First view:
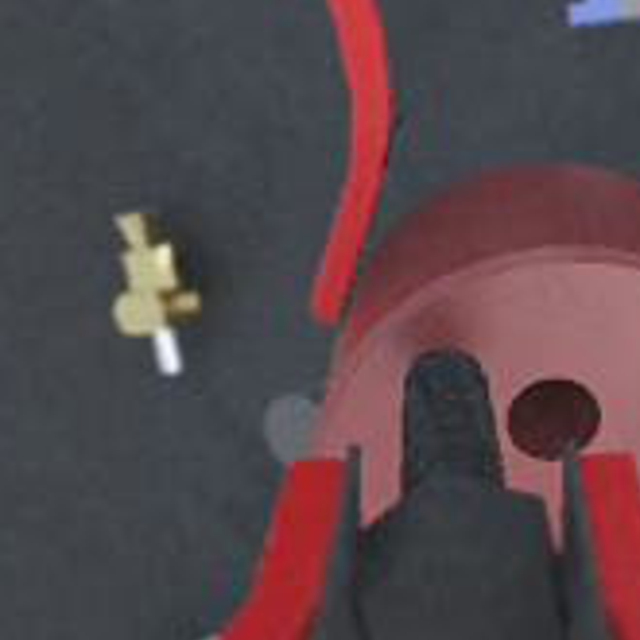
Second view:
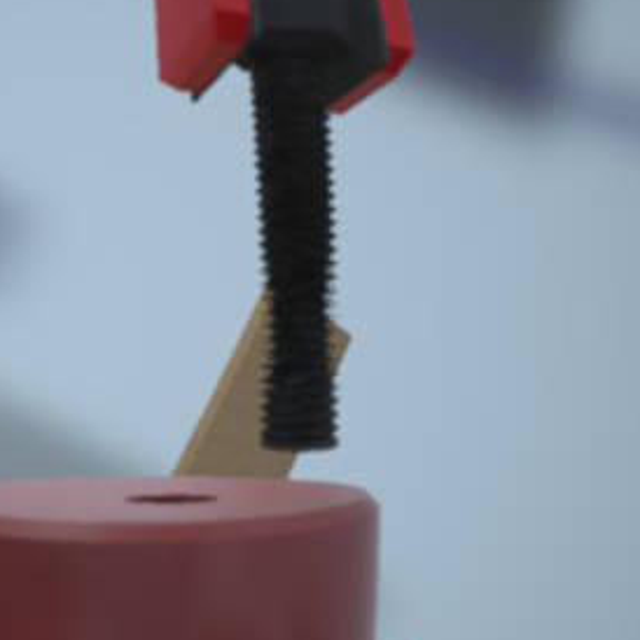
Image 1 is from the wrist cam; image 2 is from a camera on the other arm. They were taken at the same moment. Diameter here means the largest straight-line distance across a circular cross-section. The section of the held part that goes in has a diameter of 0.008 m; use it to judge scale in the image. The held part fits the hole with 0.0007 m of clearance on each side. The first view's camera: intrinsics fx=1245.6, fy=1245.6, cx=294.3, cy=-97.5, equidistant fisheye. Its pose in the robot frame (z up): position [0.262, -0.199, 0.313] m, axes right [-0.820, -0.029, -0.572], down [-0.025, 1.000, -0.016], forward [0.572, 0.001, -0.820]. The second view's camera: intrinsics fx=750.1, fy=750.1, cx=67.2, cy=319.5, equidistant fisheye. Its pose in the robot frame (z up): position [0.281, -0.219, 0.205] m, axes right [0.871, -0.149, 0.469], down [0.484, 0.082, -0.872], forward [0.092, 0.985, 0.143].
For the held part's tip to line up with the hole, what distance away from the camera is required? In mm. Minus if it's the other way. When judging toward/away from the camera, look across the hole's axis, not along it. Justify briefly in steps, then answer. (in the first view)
The first view: leading end at (445, 384), hole at (553, 420)
The second view: leading end at (299, 446), hole at (171, 499)
Let g be the gap along the axis, d the offset away from the first view's camera, and s the offset to the right in the first view
s ≈ -10.1 mm
In the first view it looks -5.0 mm out along the axis: 0.46 g + 0.89 d + 0.08 s = -5.0
In the second view it looks 4.7 mm out along the axis: 0.99 g + 0.09 d - 0.04 s = 4.7
Solving: g = 5.0 mm, d = -7.3 mm
=> 7.3
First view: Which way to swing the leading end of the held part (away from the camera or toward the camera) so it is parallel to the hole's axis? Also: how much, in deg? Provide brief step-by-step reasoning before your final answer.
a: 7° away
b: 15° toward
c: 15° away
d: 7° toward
If it were straight, the held part would be seen about 25° from end-on
It's seen about 18° from end-on
Its rear end leans 25 - 18 = 7° toward the camera, so its leading end points away from the camera
=> d
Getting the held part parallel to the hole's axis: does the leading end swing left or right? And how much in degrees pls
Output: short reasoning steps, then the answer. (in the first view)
Leading end at (445, 384)
30 mm back along its center line: (455, 513)
If it were straight, that would be at (439, 556)
The difference has a component of 18.8 px right
At about 14.16 px/mm, that's 18.8 / 14.16 = 1.3 mm
Its rear end leans asin(1.3 / 30) = 2° that way, so its leading end points left
=> 2° right
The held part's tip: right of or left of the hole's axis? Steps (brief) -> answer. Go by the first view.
Leading end at (445, 384), hole at (553, 420)
Gap along the axis ≈ 5.0 mm
Pushed straight in, it lands at (446, 363)
Its miss has a component of 103.4 px left
Scale that way ≈ 10.24 px/mm
Offset = 103.4 / 10.24 = 10.1 mm
=> Left
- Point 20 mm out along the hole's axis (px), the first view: (569, 523)
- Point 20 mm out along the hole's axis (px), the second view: (170, 297)
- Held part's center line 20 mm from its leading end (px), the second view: (297, 235)
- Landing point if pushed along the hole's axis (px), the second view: (299, 498)
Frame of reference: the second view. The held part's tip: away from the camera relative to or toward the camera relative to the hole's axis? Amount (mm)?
1.5 mm toward
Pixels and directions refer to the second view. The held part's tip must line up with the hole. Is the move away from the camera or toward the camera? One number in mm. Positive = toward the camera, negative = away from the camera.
-1.5
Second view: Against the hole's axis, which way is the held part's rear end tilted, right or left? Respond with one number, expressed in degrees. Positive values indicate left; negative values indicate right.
-1
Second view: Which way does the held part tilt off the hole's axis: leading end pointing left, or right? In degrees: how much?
1° left
